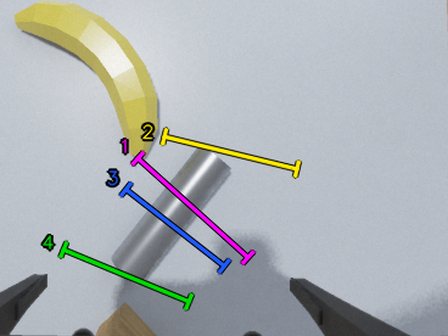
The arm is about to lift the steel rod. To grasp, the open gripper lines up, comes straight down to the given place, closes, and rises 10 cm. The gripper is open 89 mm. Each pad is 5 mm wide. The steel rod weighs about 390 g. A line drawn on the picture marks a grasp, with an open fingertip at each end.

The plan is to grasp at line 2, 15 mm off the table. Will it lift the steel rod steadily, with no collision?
No
